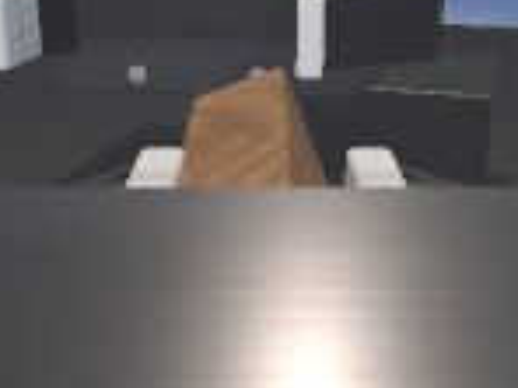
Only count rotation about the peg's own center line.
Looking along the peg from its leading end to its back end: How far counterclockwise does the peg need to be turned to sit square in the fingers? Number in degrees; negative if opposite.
20.9
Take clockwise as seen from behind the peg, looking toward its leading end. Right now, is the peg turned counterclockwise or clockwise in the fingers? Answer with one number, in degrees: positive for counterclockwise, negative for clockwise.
20.9
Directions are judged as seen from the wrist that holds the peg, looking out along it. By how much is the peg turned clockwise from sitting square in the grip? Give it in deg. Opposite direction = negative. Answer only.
-20.9
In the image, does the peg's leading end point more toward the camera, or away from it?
Away
